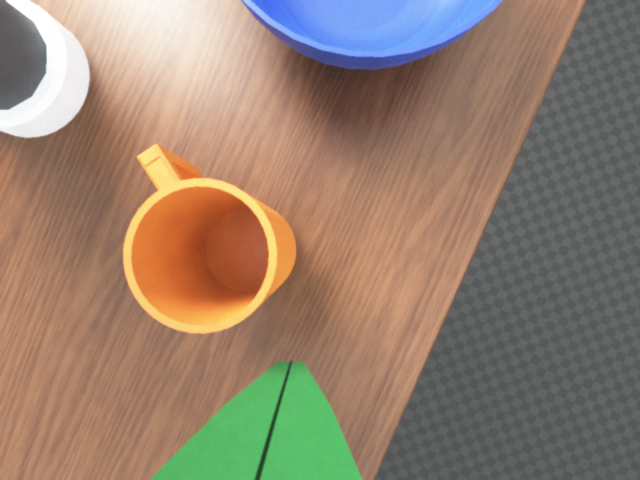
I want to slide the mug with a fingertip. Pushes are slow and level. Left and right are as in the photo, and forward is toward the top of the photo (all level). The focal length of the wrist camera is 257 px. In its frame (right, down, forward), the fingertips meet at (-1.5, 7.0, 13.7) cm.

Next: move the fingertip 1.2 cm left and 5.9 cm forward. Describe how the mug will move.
It slides, and turns counterclockwise by about 20° (seen from above).

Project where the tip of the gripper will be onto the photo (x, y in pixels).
(268, 259)
